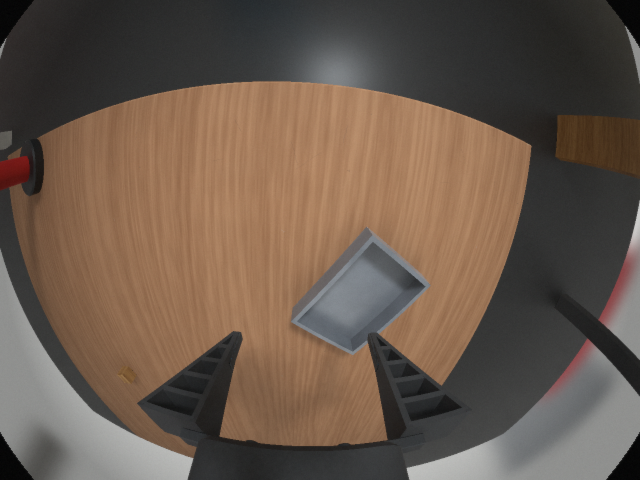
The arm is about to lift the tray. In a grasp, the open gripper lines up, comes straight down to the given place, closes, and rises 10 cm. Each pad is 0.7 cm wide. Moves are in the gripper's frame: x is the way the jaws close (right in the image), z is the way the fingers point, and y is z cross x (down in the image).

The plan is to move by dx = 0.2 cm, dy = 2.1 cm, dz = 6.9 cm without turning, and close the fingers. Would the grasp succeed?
Yes.

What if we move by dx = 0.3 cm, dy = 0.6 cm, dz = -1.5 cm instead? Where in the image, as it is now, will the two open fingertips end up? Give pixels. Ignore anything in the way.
[243, 357] and [375, 357]

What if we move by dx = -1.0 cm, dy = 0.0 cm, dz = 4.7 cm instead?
[245, 296] and [345, 297]

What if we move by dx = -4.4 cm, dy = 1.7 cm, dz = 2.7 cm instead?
[205, 323] and [303, 330]

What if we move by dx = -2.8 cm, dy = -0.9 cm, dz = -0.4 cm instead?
[200, 324] and [327, 331]
